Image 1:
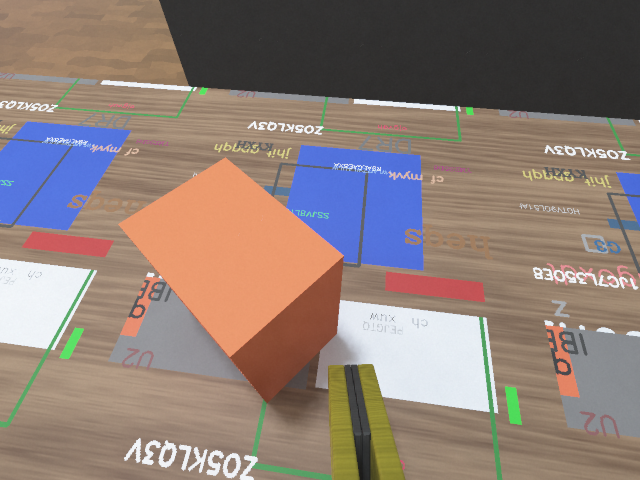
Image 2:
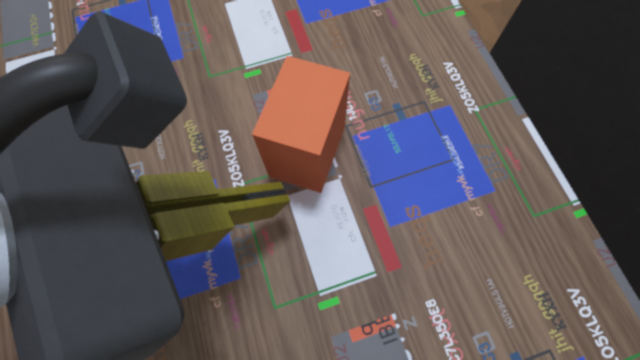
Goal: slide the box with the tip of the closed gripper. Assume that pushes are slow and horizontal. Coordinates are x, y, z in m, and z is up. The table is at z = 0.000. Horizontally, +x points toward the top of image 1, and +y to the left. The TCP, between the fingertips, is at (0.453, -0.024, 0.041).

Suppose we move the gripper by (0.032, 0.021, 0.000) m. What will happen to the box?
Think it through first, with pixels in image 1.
The push goes from (350, 393) to (293, 308).
In image 1, it goes mostly up.
The center of mass is at (247, 288).
The push's line passes right of the center of mass.
Pushing up, right of the center of mass, turns it counterclockwise.
Answer: It slides, and turns counterclockwise by about 10° (seen from above).

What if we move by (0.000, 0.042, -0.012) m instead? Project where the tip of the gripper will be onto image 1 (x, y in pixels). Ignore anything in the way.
(238, 399)

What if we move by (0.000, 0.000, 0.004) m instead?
(351, 391)
